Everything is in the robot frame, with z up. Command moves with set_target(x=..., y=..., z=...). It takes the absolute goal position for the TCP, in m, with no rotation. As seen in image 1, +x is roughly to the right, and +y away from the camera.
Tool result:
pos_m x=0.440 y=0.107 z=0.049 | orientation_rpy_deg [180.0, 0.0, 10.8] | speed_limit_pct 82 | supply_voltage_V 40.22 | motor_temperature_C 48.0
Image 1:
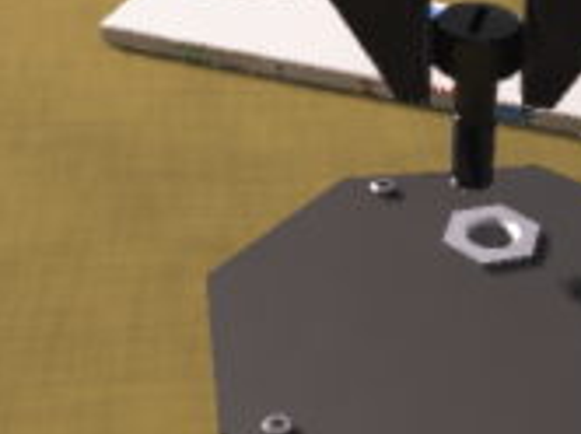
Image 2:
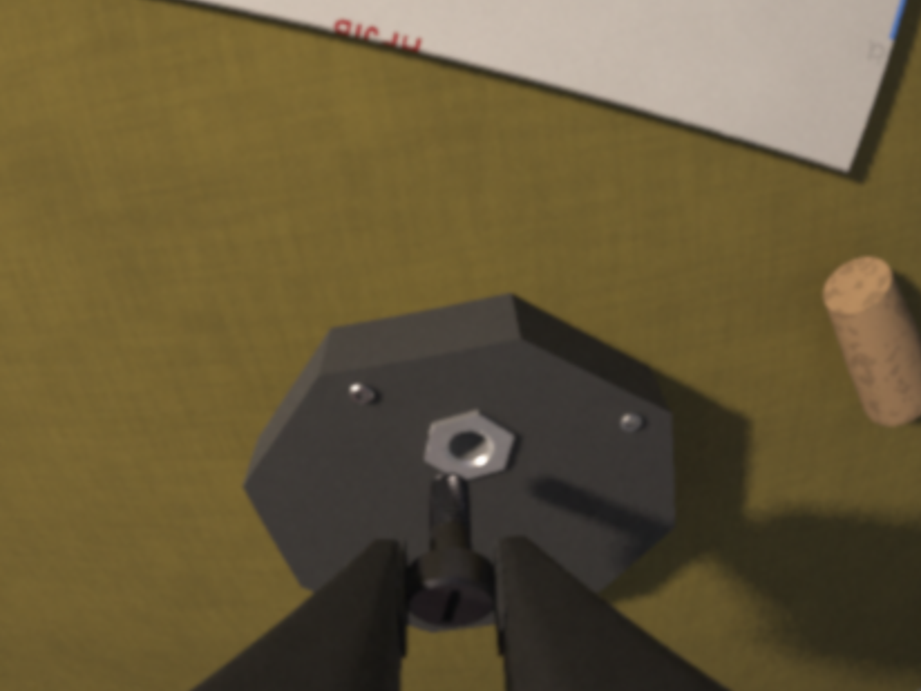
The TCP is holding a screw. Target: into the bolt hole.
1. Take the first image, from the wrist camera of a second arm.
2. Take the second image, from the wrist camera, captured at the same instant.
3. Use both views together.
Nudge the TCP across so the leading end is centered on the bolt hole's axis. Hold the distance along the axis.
set_target(x=0.444, y=0.108, z=0.049)
